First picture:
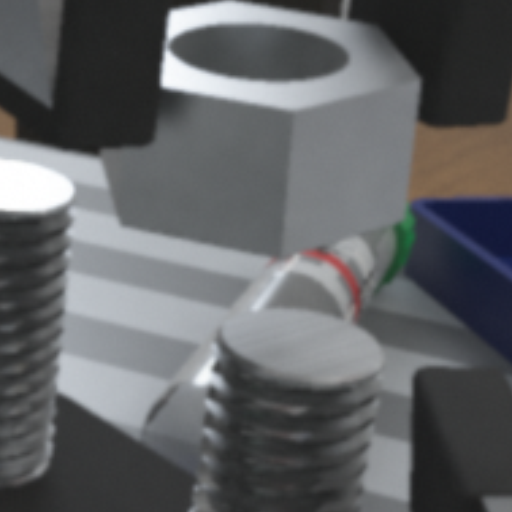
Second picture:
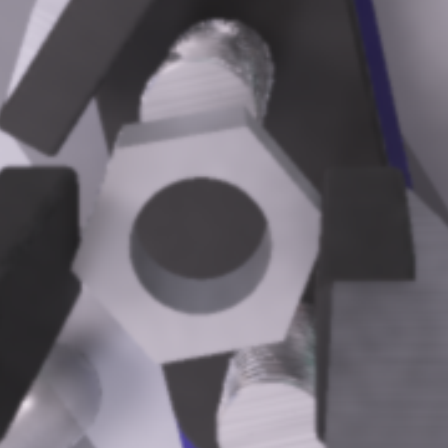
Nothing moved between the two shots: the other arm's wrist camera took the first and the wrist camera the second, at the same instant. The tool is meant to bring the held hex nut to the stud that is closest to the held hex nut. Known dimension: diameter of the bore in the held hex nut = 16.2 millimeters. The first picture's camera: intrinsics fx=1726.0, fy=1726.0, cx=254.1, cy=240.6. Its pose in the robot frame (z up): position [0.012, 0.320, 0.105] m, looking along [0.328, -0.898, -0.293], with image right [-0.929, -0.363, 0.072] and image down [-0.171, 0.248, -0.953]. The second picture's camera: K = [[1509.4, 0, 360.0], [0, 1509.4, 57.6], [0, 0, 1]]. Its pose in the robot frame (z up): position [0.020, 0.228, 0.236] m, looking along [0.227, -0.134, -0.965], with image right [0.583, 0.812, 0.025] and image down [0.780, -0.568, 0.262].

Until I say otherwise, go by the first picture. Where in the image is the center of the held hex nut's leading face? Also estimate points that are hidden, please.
x=248, y=191
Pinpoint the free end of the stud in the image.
x=301, y=340
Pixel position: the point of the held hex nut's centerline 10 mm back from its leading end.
x=256, y=89
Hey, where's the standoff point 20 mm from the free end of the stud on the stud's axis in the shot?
x=334, y=129
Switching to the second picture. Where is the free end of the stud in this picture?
x=199, y=117
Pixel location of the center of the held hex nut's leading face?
x=201, y=215
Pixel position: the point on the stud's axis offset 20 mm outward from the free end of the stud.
x=182, y=155
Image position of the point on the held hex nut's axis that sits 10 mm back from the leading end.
x=201, y=237
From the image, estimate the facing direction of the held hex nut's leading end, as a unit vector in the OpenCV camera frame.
[-0.10, -0.15, 0.98]
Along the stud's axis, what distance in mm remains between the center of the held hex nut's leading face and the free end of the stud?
10.7 mm
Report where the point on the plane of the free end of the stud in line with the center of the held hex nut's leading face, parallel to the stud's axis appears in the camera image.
x=209, y=192
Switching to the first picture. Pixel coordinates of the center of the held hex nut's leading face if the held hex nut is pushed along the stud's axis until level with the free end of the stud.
x=233, y=298
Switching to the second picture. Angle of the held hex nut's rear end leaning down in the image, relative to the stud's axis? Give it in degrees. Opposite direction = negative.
-1.5
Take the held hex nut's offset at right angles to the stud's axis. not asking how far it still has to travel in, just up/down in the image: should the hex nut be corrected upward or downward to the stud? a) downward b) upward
b
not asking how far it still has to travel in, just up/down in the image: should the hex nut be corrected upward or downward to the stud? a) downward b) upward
b
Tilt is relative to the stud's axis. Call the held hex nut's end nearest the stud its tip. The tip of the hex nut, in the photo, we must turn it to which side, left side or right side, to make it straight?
right
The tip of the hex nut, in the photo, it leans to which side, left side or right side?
left
